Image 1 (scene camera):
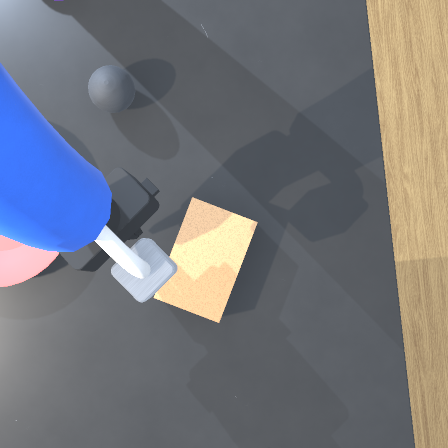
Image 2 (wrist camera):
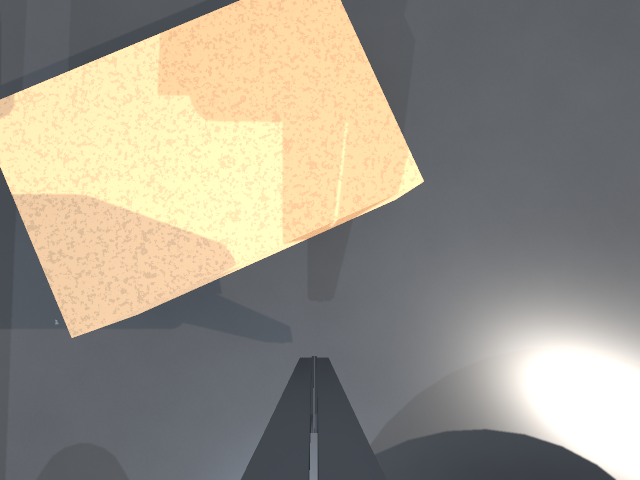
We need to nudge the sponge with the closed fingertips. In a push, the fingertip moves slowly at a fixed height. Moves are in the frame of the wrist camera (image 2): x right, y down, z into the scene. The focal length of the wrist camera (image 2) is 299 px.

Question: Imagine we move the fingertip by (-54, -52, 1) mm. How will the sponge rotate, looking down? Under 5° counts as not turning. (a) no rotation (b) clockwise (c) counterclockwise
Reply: b

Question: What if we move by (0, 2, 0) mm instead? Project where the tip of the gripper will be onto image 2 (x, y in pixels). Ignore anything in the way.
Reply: (314, 368)
